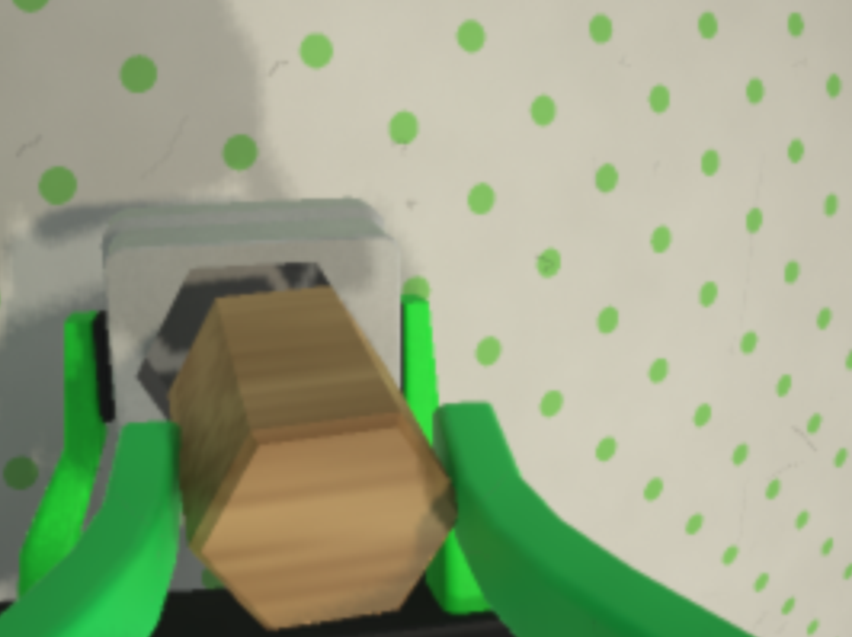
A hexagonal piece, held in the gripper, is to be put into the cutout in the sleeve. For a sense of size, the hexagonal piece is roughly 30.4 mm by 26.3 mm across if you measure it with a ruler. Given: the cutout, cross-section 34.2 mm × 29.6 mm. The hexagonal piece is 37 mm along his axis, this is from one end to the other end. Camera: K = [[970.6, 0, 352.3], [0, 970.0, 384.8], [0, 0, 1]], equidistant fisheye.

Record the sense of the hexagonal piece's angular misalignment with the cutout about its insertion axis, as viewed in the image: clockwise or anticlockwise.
anticlockwise
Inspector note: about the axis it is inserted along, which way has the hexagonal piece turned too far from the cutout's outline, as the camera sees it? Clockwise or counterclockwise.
counterclockwise
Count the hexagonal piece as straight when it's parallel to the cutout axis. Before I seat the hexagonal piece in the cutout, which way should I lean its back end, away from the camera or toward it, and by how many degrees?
Toward the camera, by 9 degrees.
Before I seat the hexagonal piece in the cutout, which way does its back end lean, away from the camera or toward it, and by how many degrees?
Away from the camera, by 9 degrees.
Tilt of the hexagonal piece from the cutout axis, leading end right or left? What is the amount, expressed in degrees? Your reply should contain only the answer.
Left, 1°
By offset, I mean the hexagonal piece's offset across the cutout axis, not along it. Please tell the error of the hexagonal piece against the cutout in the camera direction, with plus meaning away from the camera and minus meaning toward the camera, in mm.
+1.0 mm
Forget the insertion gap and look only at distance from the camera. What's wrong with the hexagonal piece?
Too far from the camera.
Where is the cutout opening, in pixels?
[257, 368]
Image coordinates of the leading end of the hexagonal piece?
[277, 377]
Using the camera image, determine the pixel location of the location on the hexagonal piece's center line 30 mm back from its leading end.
[320, 499]
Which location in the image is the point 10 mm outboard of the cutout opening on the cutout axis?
[263, 392]
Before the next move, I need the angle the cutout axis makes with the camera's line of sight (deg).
19°
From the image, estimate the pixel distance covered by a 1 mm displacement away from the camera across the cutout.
6.8
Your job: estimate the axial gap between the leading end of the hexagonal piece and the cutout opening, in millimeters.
2.8 mm
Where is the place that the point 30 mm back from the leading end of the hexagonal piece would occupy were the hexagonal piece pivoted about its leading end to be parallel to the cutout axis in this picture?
[305, 466]
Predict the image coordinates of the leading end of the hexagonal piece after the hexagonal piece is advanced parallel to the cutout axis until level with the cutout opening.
[275, 370]
